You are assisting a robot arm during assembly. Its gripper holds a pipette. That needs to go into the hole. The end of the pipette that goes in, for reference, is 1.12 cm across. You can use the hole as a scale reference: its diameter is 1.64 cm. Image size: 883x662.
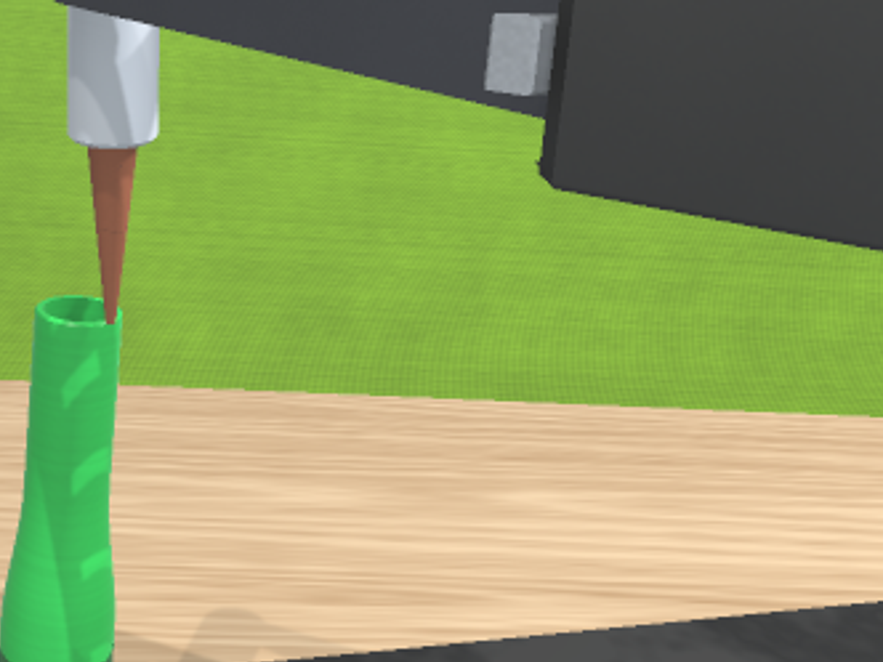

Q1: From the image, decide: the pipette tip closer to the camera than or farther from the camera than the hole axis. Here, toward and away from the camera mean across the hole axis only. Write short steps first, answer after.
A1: Tip at (110, 322), hole at (78, 309)
Gap along the axis ≈ 1.3 mm
Pushed straight in, it lands at (110, 327)
Its miss has a component of 16.6 px closer to the camera
Scale that way ≈ 1.53 px/mm
Offset = 16.6 / 1.53 = 10.8 mm
=> closer

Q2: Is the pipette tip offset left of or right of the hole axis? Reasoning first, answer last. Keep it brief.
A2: Tip at (110, 322), hole at (78, 309)
Gap along the axis ≈ 1.3 mm
Pushed straight in, it lands at (110, 327)
Its miss has a component of 32.6 px right
Scale that way ≈ 4.45 px/mm
Offset = 32.6 / 4.45 = 7.3 mm
=> right

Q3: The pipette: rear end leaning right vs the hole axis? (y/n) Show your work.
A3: Tip at (110, 322)
50 mm back along its center line: (112, 102)
If it were straight, that would be at (126, 99)
The difference has a component of 13.8 px left
At about 4.69 px/mm, that's 13.8 / 4.69 = 2.9 mm
Its rear end leans asin(2.9 / 50) = 3° that way, so its tip points right
=> no
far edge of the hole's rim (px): (80, 297)
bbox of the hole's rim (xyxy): [43, 297, 114, 321]
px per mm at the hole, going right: 4.4
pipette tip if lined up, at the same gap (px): (79, 304)
